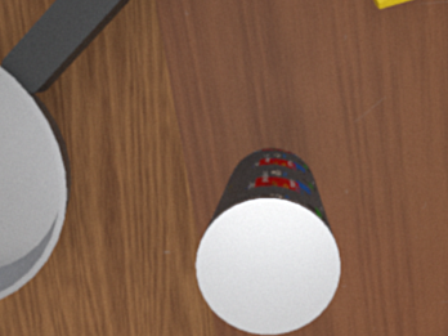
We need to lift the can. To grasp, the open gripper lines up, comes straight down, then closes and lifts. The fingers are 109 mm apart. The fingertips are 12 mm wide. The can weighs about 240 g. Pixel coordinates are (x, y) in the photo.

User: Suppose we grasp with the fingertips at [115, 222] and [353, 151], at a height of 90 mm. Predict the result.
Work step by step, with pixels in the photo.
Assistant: Way in: clear.
The fingers overlap it by 44 mm from their tips.
They only catch its edge, so the first finger pushes it aside.
Answer: A finger catches its edge, and pushes it aside.
